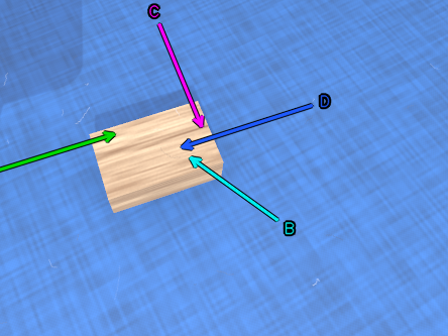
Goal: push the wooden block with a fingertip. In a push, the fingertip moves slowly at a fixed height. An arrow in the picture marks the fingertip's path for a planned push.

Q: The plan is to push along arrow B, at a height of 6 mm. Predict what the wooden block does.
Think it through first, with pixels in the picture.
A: The push goes from (277, 219) to (191, 158).
In the picture, it goes mostly left.
The center of mass is at (156, 156).
The push's line passes above the center of mass.
Pushing left, above the center of mass, turns it counterclockwise.
Answer: It slides, and turns counterclockwise by about 25° (seen from above).
